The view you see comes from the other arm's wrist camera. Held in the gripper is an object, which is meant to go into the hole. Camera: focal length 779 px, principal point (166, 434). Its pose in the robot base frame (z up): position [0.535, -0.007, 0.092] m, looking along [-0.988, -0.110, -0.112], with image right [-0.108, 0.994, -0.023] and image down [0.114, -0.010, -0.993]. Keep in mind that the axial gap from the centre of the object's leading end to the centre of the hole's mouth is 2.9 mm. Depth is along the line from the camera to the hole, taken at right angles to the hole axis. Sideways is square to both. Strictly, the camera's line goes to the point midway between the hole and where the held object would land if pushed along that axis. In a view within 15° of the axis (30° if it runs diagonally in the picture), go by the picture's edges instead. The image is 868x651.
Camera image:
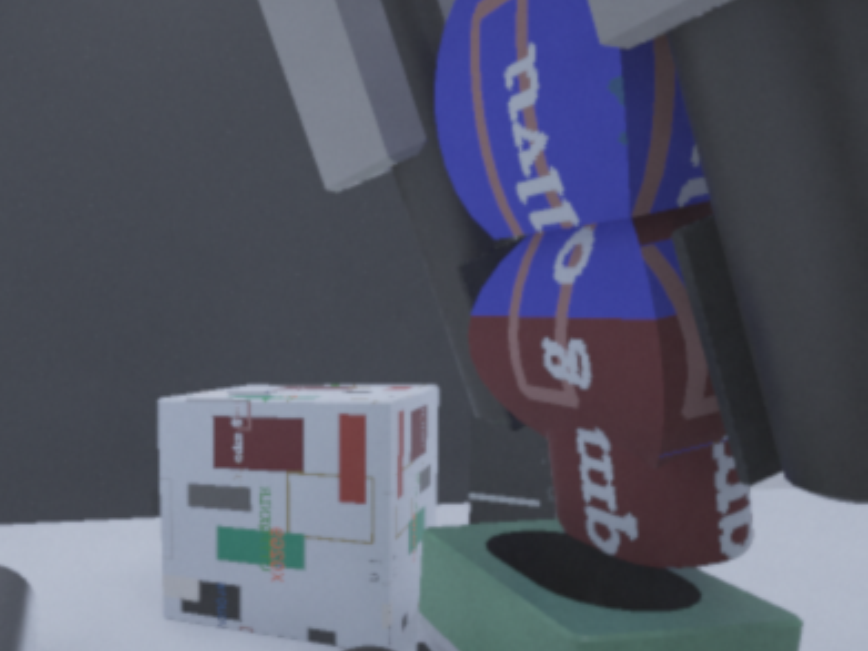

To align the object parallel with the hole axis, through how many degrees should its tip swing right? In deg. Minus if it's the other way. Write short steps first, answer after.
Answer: Tip at (647, 533)
30 mm back along its center line: (617, 227)
If it were straight, that would be at (683, 220)
The difference has a component of 66.0 px left
At about 12.8 px/mm, that's 66.0 / 12.8 = 5.2 mm
Its back end leans asin(5.2 / 30) = 10° that way, so its tip points right
Answer: -10
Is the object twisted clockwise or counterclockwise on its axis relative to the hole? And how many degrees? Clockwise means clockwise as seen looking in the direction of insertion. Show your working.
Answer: Across its tip, its midline runs from (595, 547) to (699, 520)
Matched to the hole, that would run from (595, 547) to (699, 520)
So it's rolled about 0°
Answer: 0°
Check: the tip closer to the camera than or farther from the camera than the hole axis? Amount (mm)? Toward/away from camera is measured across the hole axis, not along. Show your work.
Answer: Tip at (647, 533), hole at (583, 565)
Gap along the axis ≈ 2.9 mm
Pushed straight in, it lands at (644, 561)
Its miss has a component of 13.5 px farther from the camera
Scale that way ≈ 3.26 px/mm
Offset = 13.5 / 3.26 = 4.1 mm
Answer: 4.1 mm farther
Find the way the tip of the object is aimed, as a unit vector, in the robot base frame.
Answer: [-0.09, 0.18, -0.98]
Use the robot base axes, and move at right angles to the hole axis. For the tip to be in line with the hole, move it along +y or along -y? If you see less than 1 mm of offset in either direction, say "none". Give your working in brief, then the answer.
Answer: Move right ≈ -5.1 mm, along [0.42, 0.91, -0.05]
Move farther from the camera ≈ -4.1 mm, along [-0.90, 0.42, 0.08]
y: -5.1 × 0.91 + -4.1 × 0.42 = -6.4 mm
Answer: -y
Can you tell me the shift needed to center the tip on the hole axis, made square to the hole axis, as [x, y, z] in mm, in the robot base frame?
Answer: [1.6, -6.4, 0.0]
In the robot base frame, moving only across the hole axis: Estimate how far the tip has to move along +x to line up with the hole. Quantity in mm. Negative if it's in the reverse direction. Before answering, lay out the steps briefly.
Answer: Move right ≈ -5.1 mm, along [0.42, 0.91, -0.05]
Move farther from the camera ≈ -4.1 mm, along [-0.90, 0.42, 0.08]
x: -5.1 × 0.42 + -4.1 × -0.9 = 1.5 mm
Answer: 1.5
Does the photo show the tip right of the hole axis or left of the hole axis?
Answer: Right
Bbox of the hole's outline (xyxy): [486, 530, 701, 612]
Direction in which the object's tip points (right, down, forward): [0.21, 0.96, 0.18]
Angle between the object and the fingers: 10°
